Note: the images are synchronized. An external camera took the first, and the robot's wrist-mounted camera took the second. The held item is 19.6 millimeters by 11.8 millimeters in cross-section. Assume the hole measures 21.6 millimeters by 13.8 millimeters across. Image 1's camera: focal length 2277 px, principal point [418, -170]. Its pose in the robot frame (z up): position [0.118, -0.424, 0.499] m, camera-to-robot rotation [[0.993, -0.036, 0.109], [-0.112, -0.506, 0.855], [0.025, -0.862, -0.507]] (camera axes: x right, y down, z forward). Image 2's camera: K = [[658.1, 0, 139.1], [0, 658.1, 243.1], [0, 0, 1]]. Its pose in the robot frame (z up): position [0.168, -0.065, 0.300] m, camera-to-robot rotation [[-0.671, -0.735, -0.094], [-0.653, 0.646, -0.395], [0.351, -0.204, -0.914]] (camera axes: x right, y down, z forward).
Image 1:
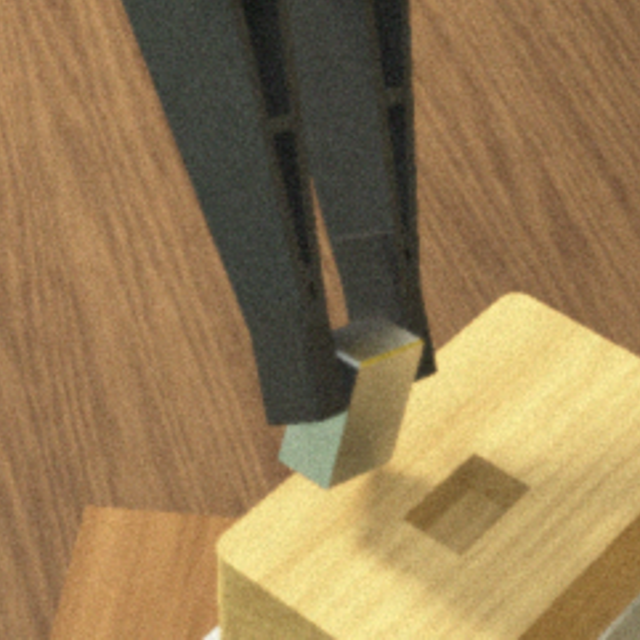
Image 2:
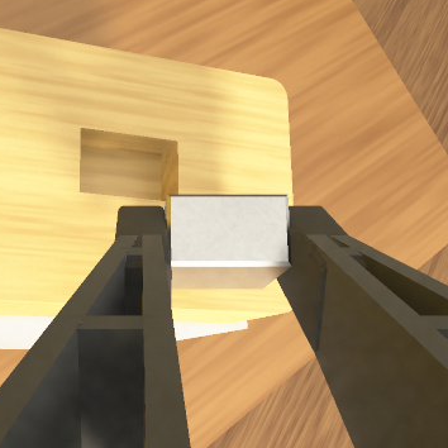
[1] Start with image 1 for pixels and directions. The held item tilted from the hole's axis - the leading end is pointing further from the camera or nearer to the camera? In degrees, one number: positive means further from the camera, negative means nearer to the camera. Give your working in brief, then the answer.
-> Leading end at [334, 463]
20 mm back along its center line: [360, 366]
If it were straight, that would be at [335, 382]
The difference has a component of 21.9 px further from the camera
At about 3.95 px/mm, that's 21.9 / 3.95 = 5.5 mm
Its back end leans asin(5.5 / 20) = 16° that way, so its leading end points nearer to the camera
Answer: -16
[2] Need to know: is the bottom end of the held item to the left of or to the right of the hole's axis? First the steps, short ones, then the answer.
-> Leading end at [334, 463], hole at [467, 503]
Gap along the axis ≈ 7.7 mm
Pushed straight in, it lands at [334, 493]
Its miss has a component of 133.4 px to the left
Scale that way ≈ 5.39 px/mm
Offset = 133.4 / 5.39 = 24.7 mm
Answer: Left
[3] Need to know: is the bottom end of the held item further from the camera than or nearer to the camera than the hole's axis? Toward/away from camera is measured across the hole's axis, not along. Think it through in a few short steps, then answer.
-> Image 1: leading end at [334, 463], hole at [467, 503]
Image 2: leading end at [211, 259], hole at [130, 165]
Let g be the gap along the axis, d the offset away from image 1's camera, and s the offset to the right in image 1
s ≈ -24.7 mm
In image 1 it looks 5.6 mm out along the axis: 0.68 g + 0.73 d + 0.03 s = 5.6
In image 2 it looks -0.7 mm out along the axis: 0.46 g - 0.88 d + 0.12 s = -0.7
Solving: g = 7.7 mm, d = 1.5 mm
Answer: Further
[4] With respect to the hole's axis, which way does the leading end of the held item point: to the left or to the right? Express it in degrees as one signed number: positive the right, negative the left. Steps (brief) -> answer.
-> Leading end at [334, 463]
20 mm back along its center line: [360, 366]
If it were straight, that would be at [335, 382]
The difference has a component of 23.7 px to the right
At about 5.53 px/mm, that's 23.7 / 5.53 = 4.3 mm
Its back end leans asin(4.3 / 20) = 12° that way, so its leading end points to the left
Answer: -12
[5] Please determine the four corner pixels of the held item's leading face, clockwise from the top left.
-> [282, 463], [343, 436], [386, 463], [325, 491]
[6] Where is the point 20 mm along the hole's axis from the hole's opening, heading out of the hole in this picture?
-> [471, 424]
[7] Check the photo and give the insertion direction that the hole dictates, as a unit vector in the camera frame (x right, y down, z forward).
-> [-0.02, 0.86, 0.51]
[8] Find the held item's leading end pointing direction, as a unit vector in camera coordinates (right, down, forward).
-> [-0.24, 0.94, 0.24]
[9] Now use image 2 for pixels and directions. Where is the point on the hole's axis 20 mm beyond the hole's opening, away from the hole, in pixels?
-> [168, 130]
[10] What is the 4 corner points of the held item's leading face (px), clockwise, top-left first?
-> [164, 233], [256, 233], [259, 286], [165, 286]
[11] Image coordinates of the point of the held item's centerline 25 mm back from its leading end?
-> [228, 230]
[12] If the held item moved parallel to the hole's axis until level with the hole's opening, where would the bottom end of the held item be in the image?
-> [194, 266]
